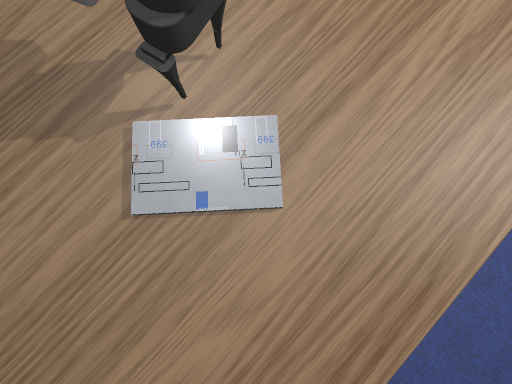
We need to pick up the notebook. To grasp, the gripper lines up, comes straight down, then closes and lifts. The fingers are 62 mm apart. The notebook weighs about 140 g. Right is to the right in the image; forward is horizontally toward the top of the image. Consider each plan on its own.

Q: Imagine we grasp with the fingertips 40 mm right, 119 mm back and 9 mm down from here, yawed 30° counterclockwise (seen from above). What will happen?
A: A finger hits the notebook on the way in.

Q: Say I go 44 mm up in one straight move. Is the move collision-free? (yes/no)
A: yes
